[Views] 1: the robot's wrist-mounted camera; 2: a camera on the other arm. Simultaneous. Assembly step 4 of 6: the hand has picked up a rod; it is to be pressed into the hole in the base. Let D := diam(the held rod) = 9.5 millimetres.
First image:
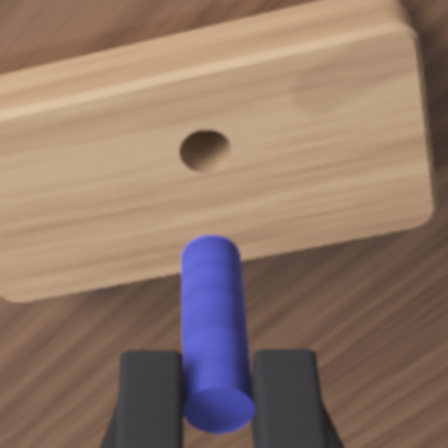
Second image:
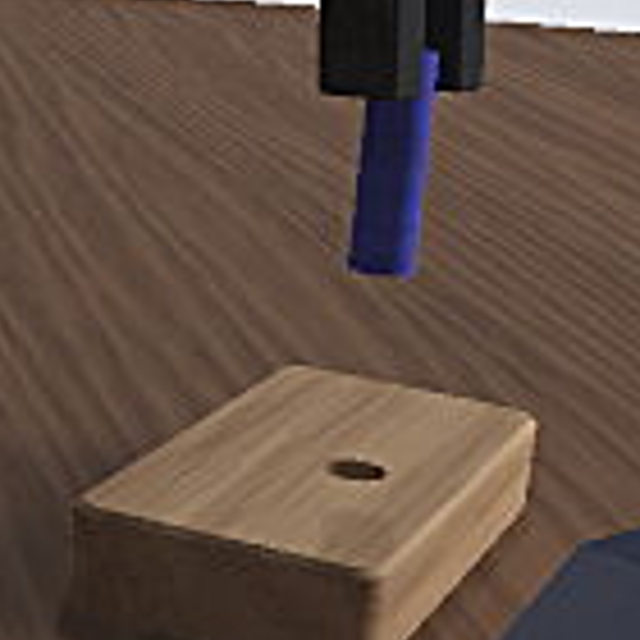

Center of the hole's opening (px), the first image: (205, 151)
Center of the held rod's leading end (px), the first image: (210, 258)
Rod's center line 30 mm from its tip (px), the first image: (218, 400)
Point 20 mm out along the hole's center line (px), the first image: (208, 218)
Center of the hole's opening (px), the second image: (354, 470)
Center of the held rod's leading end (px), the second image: (379, 269)
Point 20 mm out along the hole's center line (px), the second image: (371, 339)
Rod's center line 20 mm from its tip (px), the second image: (396, 132)
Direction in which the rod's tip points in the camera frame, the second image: [-0.08, 0.97, 0.24]
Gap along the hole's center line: 30.4 mm
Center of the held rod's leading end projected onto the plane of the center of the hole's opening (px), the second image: (354, 470)
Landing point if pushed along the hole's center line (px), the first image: (206, 151)
